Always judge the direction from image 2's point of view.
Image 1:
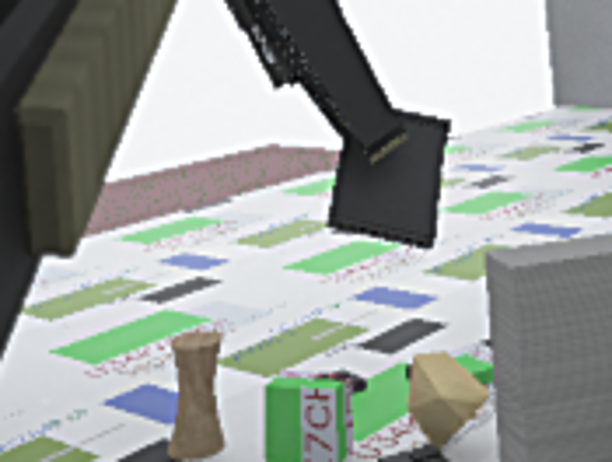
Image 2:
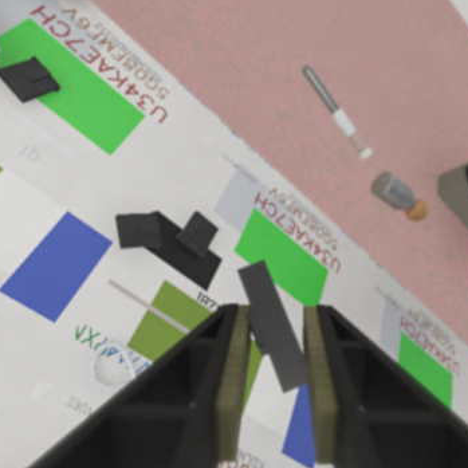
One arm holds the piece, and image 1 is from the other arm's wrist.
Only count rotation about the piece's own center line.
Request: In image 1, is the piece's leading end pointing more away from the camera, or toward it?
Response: Toward
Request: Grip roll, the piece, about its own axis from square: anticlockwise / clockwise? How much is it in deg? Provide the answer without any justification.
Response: Anticlockwise, 22.6°
